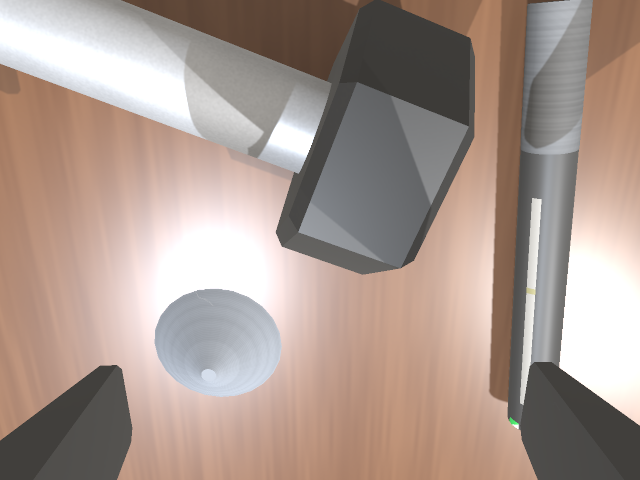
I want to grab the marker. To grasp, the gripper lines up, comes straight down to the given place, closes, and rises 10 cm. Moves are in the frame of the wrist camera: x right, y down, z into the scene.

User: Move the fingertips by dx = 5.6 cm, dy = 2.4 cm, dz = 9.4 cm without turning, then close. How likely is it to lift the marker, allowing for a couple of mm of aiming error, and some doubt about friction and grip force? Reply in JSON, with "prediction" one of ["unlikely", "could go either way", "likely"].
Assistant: {"prediction": "likely"}

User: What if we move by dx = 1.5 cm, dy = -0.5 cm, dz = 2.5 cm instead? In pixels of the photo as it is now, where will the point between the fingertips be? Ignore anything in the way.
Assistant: (388, 344)

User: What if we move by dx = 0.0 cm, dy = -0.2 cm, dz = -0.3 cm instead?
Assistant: (325, 394)
